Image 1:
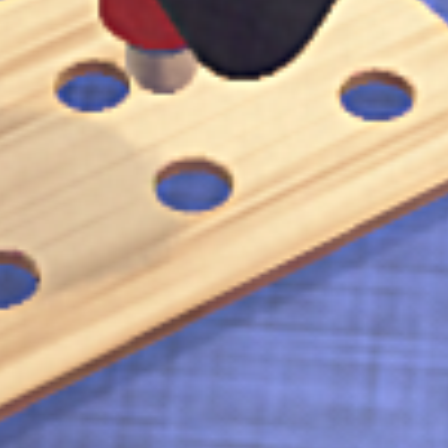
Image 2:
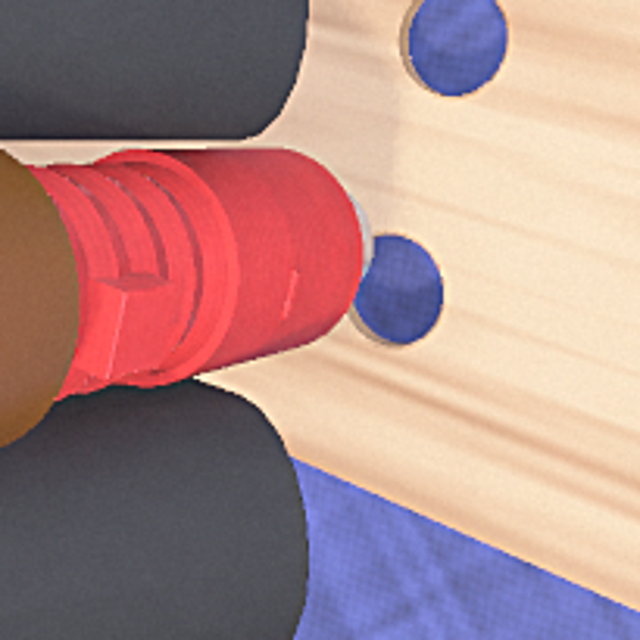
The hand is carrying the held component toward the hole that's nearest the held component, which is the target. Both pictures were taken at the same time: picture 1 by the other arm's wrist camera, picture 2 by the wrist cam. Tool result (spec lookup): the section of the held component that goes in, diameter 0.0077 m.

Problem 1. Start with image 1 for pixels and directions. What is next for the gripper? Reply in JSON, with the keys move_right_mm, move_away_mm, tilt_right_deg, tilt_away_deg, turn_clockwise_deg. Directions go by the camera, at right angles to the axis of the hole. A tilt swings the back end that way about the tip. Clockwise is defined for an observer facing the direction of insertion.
{"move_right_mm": 2.9, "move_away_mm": -3.7, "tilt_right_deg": 0, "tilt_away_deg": 0, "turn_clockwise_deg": 0}
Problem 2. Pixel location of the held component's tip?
(163, 73)
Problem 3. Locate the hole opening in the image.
(193, 183)
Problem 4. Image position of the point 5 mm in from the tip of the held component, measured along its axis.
(162, 32)
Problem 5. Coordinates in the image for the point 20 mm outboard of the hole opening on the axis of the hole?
(190, 21)
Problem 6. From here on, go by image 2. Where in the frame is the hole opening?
(389, 290)
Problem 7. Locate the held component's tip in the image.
(330, 239)
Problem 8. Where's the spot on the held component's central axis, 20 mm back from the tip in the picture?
(160, 264)
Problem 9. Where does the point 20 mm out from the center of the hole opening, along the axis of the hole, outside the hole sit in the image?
(250, 322)
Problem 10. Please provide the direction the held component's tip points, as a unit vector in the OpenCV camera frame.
[0.54, 0.00, 0.84]
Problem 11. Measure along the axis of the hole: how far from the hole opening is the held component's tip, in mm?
11.0 mm
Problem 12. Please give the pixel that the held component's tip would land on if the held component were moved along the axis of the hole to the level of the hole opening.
(399, 230)
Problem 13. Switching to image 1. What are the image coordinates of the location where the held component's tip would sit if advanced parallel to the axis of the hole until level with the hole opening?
(165, 160)
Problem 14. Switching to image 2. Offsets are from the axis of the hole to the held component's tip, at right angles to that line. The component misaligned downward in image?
No
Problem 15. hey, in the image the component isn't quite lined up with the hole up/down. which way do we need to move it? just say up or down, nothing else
down
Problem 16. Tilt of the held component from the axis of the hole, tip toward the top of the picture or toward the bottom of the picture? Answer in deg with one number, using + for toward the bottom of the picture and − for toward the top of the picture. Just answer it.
0.0
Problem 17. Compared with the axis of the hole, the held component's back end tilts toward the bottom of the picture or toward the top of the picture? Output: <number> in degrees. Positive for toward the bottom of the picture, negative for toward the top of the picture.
0.0
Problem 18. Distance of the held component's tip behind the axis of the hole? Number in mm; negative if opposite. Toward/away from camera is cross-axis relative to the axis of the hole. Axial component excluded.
-1.8
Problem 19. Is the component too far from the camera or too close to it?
Too close to the camera, by 1.8 mm.
